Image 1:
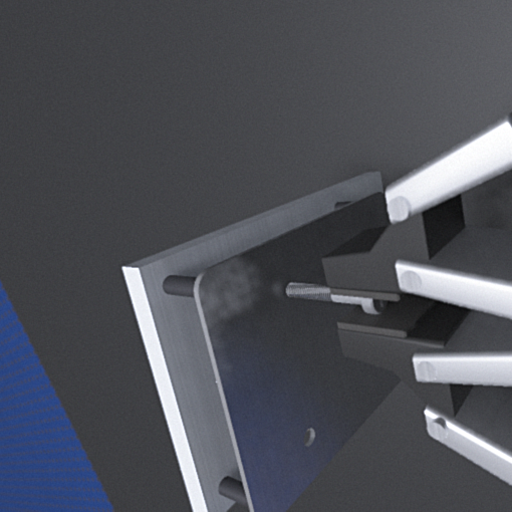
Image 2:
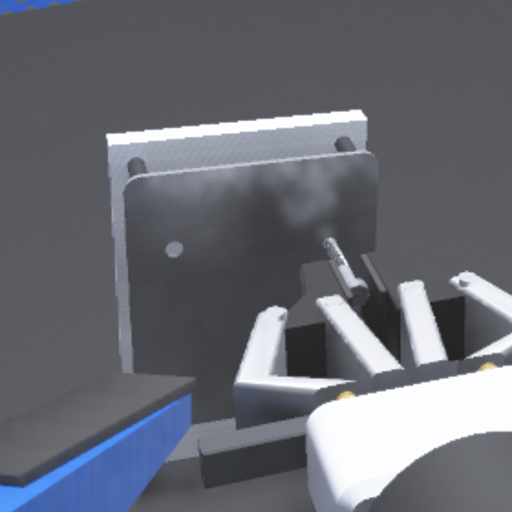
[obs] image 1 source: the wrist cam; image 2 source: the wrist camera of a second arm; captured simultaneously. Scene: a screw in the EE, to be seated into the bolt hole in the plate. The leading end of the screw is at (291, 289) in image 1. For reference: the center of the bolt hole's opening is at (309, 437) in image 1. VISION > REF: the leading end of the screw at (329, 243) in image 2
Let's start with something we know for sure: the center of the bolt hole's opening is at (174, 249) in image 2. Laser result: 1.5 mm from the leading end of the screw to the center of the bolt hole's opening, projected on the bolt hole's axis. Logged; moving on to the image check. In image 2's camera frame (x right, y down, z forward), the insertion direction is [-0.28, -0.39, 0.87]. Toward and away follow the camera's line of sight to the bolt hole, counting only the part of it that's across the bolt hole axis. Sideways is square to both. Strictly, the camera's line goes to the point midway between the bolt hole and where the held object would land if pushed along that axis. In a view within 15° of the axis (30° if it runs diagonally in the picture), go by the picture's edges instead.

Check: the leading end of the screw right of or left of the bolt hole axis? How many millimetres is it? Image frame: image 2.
40.7 mm right
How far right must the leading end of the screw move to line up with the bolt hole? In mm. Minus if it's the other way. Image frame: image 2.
-40.7
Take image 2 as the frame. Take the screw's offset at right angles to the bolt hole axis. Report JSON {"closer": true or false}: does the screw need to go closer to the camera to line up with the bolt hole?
{"closer": true}
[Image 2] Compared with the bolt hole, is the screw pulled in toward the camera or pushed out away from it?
Pushed out
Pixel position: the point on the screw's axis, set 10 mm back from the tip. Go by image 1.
(320, 292)
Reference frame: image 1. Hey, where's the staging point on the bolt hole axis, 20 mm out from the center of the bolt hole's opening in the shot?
(367, 455)
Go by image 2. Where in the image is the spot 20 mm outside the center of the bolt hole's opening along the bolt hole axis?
(185, 288)
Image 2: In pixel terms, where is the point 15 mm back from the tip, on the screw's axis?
(343, 270)
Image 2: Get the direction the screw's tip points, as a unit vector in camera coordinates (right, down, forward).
[-0.28, -0.39, 0.87]
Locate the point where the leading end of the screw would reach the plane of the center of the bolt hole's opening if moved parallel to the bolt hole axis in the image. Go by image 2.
(328, 240)
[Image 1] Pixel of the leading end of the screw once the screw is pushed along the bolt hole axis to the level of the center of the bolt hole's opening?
(286, 289)
